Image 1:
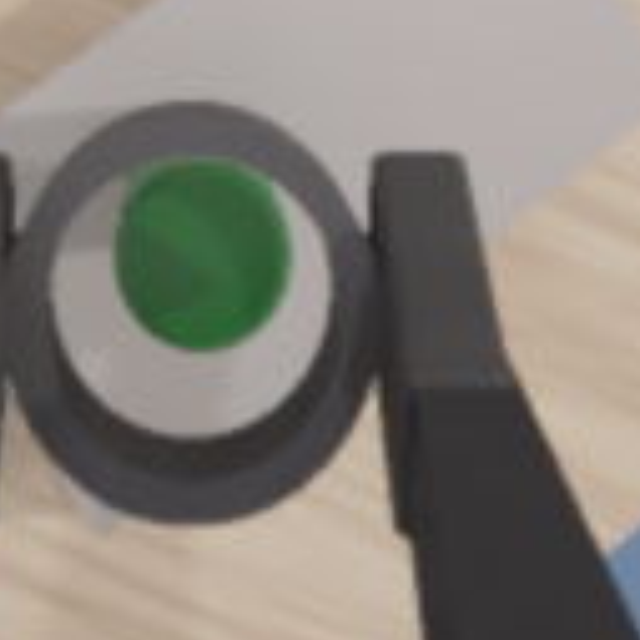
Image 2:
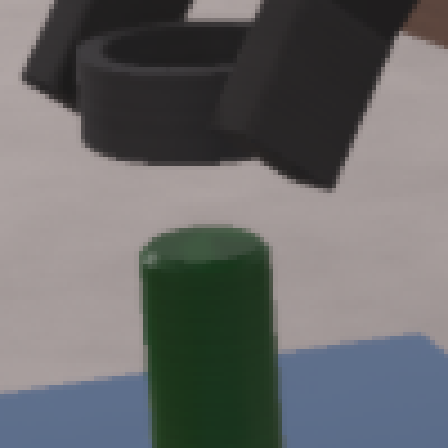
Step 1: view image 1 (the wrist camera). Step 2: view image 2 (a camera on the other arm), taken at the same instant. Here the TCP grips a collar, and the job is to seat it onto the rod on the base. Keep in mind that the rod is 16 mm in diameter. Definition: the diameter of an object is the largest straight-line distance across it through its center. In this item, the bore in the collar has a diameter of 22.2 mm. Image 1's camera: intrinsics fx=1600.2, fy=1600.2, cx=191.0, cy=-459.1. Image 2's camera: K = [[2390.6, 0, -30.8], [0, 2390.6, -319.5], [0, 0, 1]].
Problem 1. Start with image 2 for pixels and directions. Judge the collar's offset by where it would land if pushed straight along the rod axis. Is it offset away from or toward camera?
Toward

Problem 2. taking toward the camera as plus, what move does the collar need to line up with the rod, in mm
-1.2 mm

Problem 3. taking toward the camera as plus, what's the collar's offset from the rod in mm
+1.2 mm
